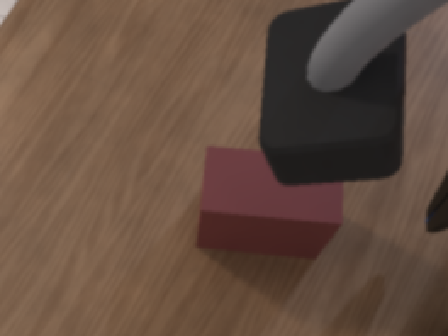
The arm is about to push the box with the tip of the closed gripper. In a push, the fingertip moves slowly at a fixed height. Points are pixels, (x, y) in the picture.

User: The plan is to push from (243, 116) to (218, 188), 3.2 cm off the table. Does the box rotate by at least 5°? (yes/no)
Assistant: yes
